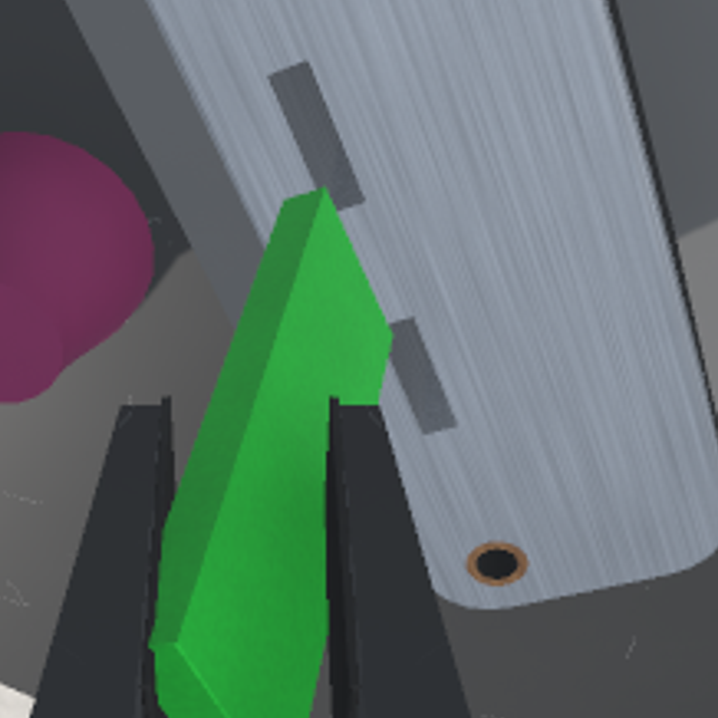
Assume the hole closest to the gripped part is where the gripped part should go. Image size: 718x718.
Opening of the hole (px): [318, 140]
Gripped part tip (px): [340, 269]
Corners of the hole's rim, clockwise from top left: [266, 75], [307, 59], [366, 202], [327, 215]
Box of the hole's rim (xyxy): [266, 59, 366, 215]
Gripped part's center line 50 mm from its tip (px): [245, 601]
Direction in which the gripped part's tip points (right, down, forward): [0.20, -0.69, 0.69]
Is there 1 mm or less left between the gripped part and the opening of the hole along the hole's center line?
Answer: No
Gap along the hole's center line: 30 mm
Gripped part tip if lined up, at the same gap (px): [295, 266]
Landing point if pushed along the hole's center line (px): [357, 142]
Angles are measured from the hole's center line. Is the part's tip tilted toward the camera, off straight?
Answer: Yes.
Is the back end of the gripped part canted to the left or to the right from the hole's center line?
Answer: Left
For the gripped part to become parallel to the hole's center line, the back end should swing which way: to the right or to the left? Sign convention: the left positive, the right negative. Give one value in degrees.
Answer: -5
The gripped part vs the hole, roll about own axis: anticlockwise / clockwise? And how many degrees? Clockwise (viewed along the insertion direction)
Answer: Anticlockwise, 1°
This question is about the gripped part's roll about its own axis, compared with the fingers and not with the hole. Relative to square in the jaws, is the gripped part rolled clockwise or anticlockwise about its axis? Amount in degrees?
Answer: Anticlockwise, 26°
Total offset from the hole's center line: 5 mm
